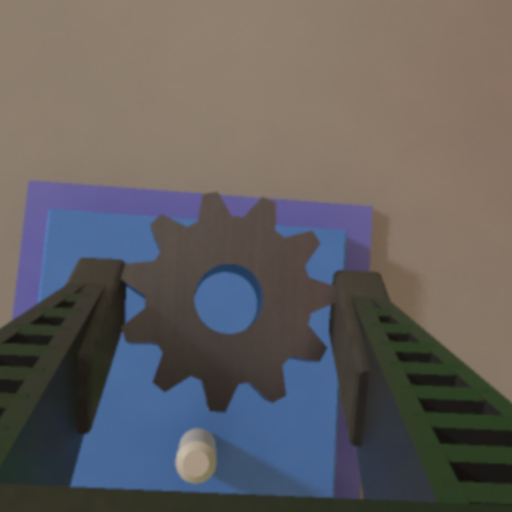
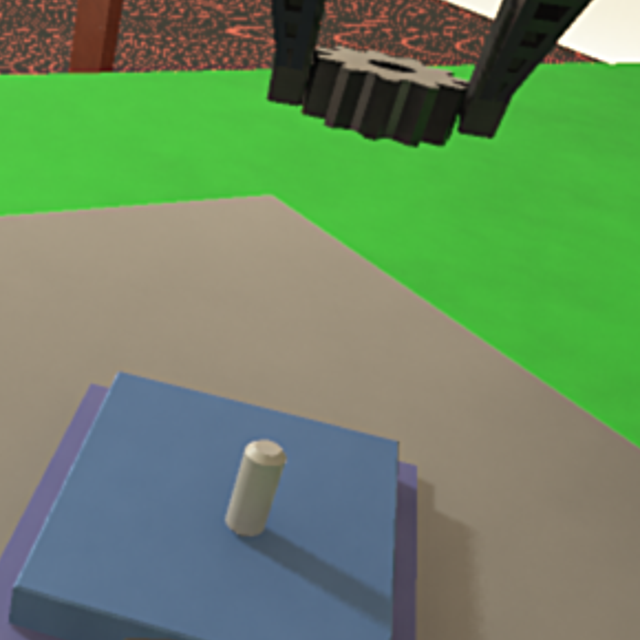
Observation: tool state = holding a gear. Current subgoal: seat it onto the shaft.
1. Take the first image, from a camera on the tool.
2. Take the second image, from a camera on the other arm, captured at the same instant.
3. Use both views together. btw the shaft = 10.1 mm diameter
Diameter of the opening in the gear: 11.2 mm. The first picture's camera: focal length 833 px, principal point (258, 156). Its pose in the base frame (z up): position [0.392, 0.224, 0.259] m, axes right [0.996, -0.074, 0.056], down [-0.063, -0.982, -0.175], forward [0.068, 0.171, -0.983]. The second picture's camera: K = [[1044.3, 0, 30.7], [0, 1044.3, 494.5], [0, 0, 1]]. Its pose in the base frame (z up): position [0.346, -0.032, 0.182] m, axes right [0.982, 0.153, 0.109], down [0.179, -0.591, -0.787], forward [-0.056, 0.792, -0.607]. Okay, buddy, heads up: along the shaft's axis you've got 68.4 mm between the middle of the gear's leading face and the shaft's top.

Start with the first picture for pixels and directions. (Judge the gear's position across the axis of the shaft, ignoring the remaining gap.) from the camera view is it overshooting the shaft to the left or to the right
to the right

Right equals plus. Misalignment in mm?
6 mm

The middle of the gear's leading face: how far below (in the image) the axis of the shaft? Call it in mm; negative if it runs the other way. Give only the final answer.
-39

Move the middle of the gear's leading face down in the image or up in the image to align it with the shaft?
down

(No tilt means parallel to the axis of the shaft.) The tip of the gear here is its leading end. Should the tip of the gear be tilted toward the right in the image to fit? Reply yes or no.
yes

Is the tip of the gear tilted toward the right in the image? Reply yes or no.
no

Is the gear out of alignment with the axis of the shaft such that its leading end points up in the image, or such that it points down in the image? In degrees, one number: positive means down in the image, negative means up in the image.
4

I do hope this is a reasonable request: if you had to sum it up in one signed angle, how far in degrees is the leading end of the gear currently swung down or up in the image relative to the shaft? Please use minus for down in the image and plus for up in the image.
-4°
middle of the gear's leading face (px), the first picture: (225, 304)
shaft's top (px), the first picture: (195, 463)
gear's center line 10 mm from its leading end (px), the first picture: (228, 299)
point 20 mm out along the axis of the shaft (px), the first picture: (194, 480)
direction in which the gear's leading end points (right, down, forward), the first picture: [-0.08, 0.25, 0.97]
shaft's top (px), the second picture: (267, 447)
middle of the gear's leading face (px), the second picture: (373, 123)
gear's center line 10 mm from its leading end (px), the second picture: (387, 78)
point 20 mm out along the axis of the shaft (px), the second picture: (289, 377)
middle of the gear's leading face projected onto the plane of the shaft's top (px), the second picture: (296, 375)
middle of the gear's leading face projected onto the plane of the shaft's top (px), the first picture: (220, 304)
